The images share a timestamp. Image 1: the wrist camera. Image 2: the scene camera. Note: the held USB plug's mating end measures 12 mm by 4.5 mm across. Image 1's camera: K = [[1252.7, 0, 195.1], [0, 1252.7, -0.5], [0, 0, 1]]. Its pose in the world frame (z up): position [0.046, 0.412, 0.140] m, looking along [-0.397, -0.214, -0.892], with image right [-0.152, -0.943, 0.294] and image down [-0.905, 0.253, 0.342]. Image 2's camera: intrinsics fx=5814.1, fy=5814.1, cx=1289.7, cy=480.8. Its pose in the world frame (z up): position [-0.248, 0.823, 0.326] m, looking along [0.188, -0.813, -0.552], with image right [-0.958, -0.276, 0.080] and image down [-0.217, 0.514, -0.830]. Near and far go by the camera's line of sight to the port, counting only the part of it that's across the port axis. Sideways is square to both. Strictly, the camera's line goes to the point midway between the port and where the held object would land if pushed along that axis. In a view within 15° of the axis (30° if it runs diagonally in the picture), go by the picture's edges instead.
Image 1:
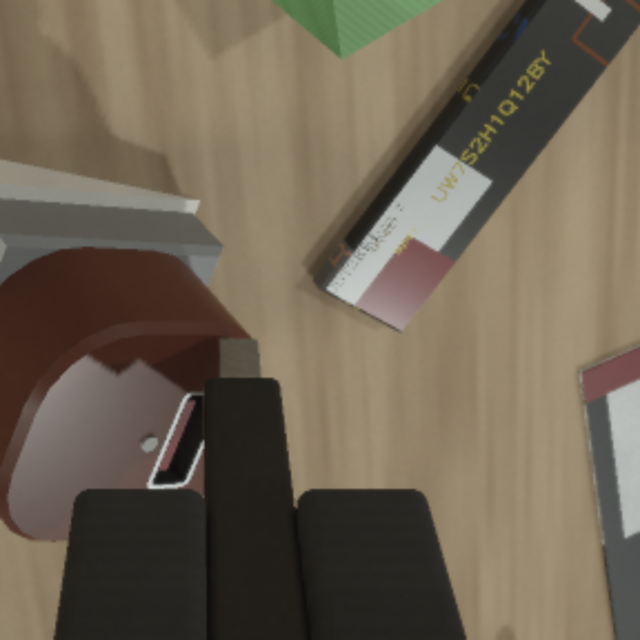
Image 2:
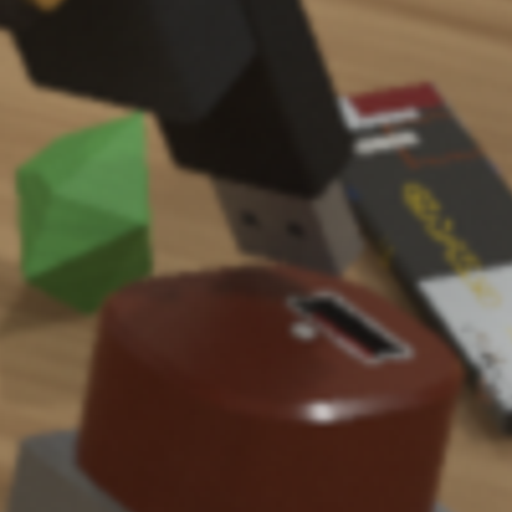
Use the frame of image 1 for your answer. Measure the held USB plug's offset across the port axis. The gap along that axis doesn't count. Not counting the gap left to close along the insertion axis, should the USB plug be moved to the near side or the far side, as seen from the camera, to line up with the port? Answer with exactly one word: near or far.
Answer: far
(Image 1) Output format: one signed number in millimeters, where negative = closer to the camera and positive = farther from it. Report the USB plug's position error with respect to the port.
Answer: -5.5
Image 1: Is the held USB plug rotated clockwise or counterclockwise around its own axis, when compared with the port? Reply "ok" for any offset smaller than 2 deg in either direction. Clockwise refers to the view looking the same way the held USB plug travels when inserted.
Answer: counterclockwise
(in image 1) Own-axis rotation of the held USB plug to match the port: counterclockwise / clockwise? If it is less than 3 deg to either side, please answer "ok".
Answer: clockwise
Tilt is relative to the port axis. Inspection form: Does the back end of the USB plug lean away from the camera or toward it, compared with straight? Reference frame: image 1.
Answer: The back end leans 26° toward the camera.
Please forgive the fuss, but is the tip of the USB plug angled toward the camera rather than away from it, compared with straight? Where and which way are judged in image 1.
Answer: No
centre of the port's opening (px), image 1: [186, 440]
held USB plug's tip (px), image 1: [237, 386]
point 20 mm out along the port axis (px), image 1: [280, 568]
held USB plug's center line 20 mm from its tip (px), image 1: [244, 498]
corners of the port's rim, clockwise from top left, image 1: [187, 395], [222, 394], [184, 482], [150, 485]
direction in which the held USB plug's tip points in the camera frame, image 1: [0.00, -0.24, 0.97]
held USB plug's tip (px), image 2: [301, 251]
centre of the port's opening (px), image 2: [348, 327]
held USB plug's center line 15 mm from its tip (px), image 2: [257, 137]
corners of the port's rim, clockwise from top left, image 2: [288, 301], [331, 296], [408, 353], [366, 359]
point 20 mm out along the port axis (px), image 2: [387, 135]
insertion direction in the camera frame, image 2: [-0.25, 0.88, 0.40]
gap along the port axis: 3.2 mm
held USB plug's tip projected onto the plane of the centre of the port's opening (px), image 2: [295, 281]
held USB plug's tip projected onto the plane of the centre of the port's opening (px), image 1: [223, 368]
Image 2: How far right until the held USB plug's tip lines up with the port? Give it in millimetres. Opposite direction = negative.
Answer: 5.7
